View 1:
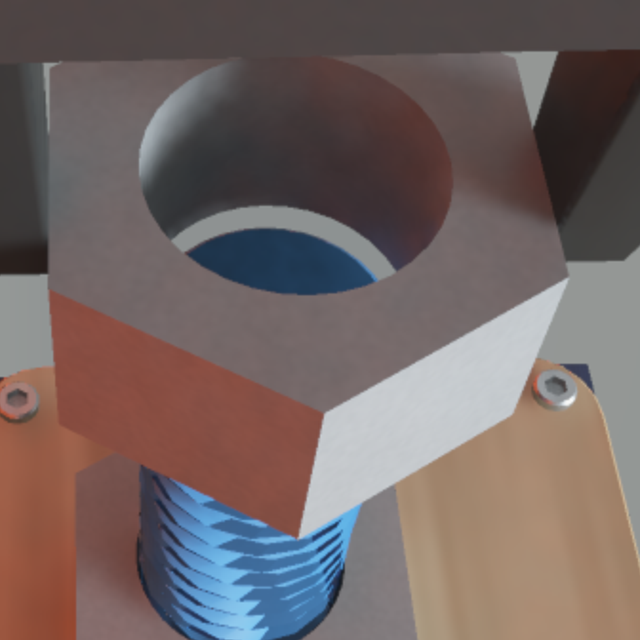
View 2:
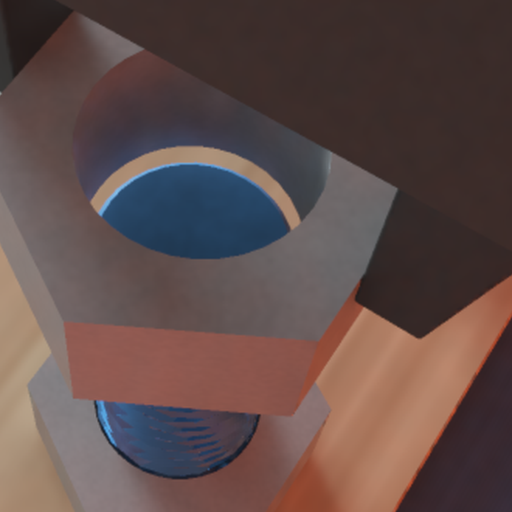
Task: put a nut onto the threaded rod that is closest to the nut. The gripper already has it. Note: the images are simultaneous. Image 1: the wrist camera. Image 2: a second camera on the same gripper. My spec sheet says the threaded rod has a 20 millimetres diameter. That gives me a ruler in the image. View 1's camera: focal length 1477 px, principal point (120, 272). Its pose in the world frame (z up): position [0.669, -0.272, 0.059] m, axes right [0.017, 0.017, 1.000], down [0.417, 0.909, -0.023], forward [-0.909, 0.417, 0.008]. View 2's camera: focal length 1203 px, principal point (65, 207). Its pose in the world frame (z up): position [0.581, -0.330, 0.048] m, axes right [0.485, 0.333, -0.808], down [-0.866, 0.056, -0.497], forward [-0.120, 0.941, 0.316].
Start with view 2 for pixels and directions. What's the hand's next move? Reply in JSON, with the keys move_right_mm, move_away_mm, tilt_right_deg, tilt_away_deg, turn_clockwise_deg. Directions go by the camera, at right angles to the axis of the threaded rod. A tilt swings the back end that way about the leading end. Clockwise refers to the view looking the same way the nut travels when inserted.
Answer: {"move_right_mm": 0.1, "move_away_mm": 0.0, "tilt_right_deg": 0, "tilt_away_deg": 0, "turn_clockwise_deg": 0}
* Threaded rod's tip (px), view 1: (272, 324)
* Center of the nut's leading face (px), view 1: (274, 313)
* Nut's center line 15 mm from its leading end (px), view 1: (292, 186)
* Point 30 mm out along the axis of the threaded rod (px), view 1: (311, 40)
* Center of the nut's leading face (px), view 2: (191, 241)
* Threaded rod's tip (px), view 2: (191, 248)
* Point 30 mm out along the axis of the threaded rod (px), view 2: (210, 58)
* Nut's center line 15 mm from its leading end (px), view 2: (199, 156)
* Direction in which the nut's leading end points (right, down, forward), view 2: [0.05, 0.48, 0.88]
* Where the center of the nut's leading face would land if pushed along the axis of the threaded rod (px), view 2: (191, 248)
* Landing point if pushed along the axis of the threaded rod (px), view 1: (272, 324)
